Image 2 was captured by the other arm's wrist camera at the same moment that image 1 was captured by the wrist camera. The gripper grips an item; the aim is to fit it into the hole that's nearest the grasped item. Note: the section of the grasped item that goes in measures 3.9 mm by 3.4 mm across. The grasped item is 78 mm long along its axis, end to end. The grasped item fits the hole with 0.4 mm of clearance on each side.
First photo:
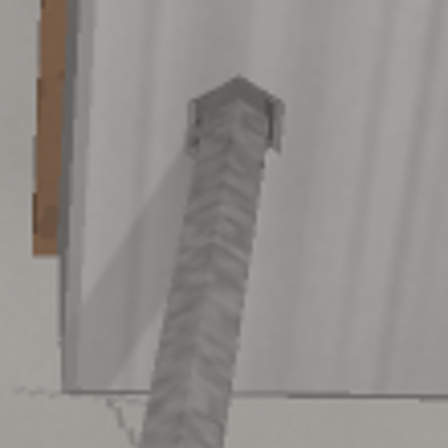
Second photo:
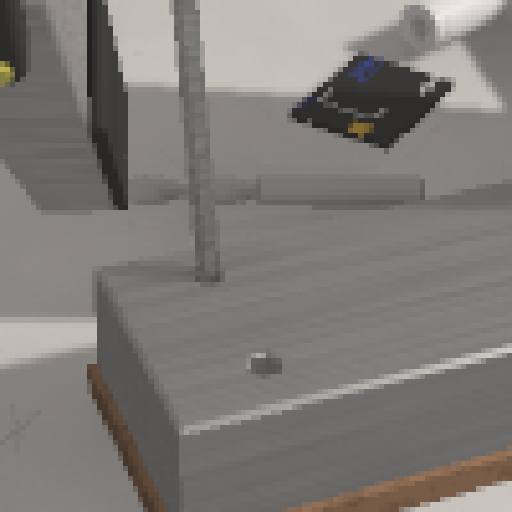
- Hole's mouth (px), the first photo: x=234, y=129
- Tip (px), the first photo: x=235, y=132
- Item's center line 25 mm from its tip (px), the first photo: x=191, y=386
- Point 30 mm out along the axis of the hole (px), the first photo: x=289, y=432
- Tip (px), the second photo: x=208, y=272
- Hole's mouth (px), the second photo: x=208, y=274
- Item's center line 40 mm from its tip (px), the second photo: x=187, y=30
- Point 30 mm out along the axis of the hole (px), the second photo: x=209, y=108
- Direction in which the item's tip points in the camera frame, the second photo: [0.07, 0.87, 0.48]
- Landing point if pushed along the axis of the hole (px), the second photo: x=208, y=274
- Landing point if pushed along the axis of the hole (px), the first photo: x=234, y=129
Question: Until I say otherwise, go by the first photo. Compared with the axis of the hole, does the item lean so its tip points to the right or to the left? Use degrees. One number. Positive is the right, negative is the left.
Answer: 8.6
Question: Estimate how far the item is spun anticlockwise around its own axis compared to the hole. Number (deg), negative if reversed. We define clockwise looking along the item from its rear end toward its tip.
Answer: -0.6
